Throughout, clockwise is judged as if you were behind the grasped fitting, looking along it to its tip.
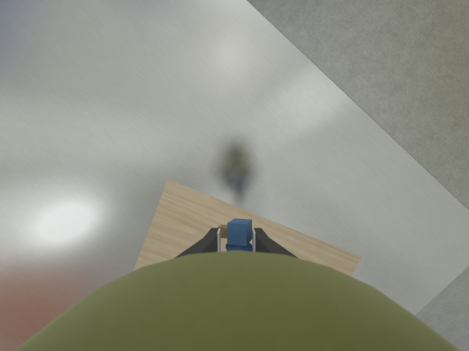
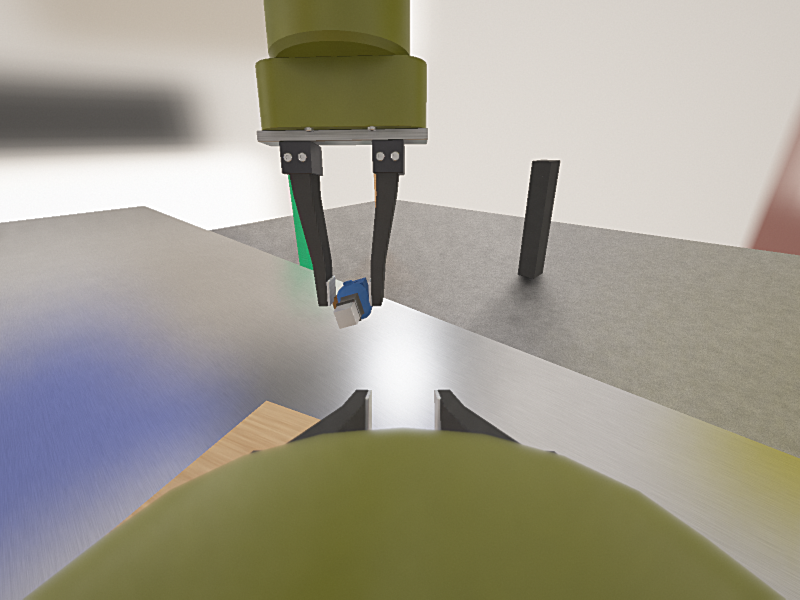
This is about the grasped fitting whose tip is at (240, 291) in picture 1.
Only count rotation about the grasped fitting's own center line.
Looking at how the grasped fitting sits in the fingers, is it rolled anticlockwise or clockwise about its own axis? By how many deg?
clockwise, 16.4°

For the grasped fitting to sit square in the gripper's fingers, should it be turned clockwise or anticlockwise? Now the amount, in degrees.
anticlockwise, 16.4°
